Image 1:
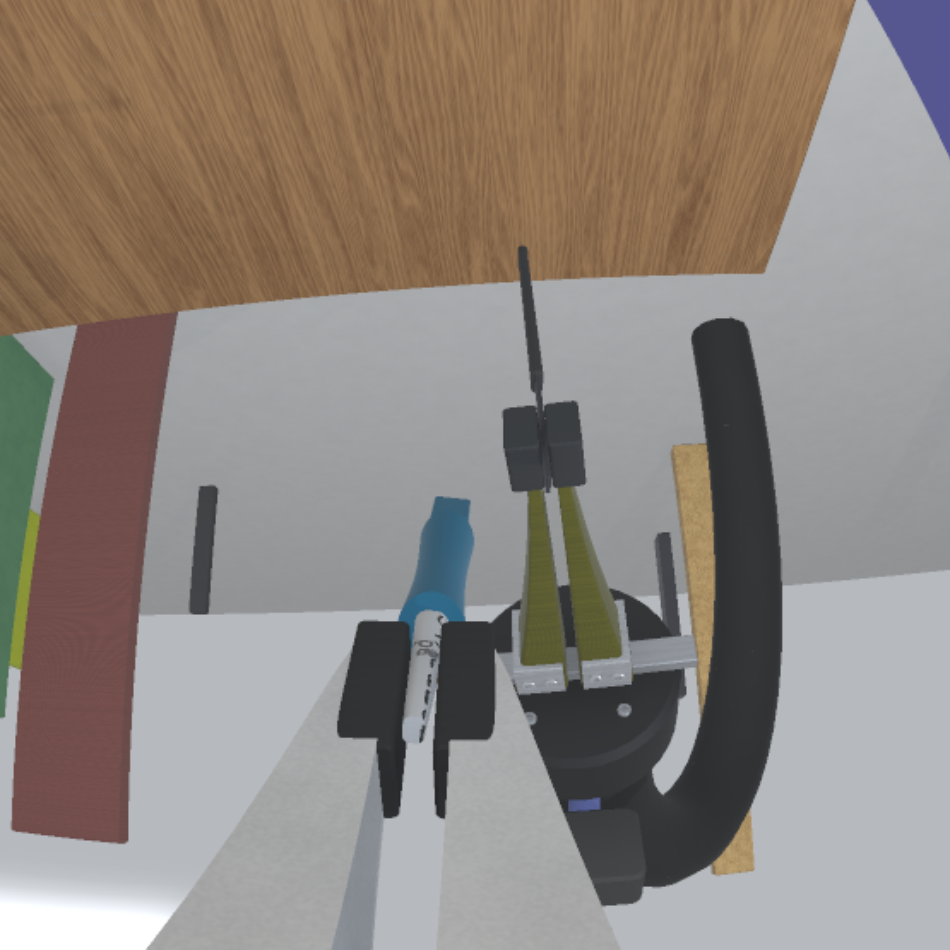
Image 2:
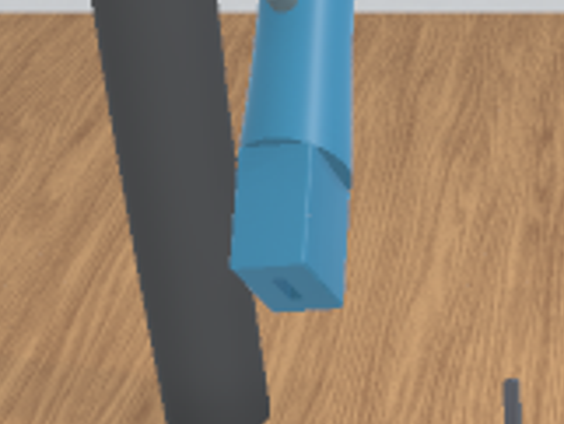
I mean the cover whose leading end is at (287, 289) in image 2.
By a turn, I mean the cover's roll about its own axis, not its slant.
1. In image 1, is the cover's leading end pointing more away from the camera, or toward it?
away

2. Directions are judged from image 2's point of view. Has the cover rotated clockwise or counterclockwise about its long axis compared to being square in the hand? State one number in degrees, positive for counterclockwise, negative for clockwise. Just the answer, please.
6

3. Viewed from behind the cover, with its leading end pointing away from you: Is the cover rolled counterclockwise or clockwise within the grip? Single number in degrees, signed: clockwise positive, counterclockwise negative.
6
